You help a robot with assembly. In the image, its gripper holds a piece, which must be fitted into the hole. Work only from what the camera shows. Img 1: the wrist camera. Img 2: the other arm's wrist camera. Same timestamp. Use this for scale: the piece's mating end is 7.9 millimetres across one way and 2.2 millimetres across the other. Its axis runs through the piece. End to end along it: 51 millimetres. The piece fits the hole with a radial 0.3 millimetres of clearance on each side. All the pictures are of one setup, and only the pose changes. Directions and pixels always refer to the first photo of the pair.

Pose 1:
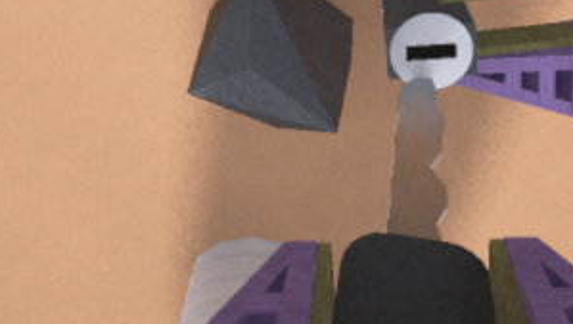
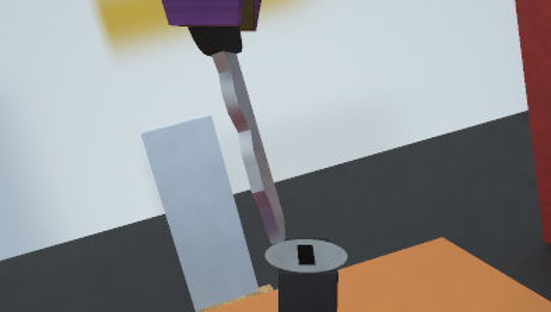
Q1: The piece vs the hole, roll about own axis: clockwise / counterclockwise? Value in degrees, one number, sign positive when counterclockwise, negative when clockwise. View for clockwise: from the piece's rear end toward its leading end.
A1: -10
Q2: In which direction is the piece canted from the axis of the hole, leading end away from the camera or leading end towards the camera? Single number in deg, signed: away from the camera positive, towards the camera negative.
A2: -14
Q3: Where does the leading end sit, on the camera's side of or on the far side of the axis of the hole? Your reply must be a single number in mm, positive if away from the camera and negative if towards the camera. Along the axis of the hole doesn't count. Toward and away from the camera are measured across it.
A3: 4

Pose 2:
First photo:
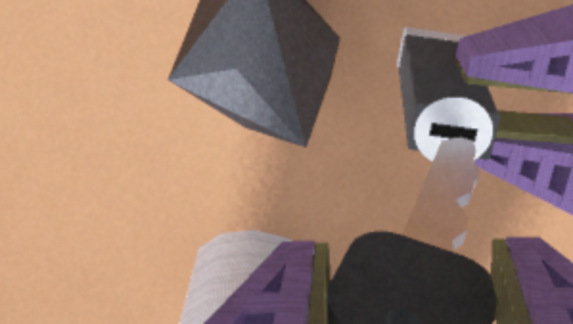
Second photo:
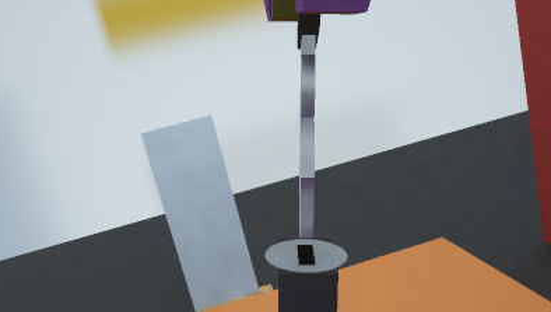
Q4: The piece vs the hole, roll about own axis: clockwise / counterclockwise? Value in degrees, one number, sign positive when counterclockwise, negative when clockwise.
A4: -1
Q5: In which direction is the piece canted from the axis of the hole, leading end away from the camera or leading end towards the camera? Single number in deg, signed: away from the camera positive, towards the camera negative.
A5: 8
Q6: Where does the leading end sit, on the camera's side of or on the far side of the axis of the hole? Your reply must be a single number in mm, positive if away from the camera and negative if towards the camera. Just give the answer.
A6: 1

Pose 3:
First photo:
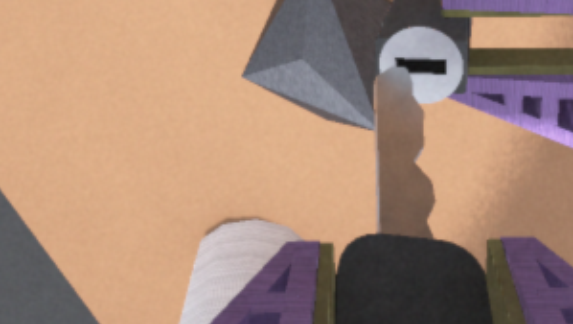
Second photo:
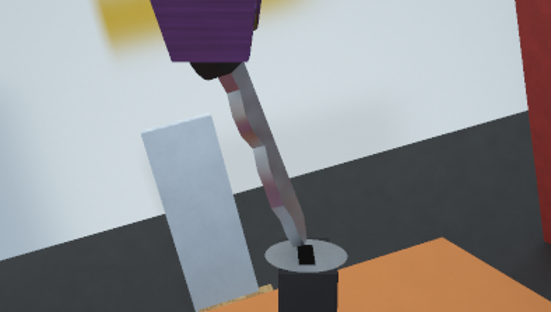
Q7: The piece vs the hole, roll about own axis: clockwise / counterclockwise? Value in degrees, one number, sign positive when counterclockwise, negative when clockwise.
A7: -13
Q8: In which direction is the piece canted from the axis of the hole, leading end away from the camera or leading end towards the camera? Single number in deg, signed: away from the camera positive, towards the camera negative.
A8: -17
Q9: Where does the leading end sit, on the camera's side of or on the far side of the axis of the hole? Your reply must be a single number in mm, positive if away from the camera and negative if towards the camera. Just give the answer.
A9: 2
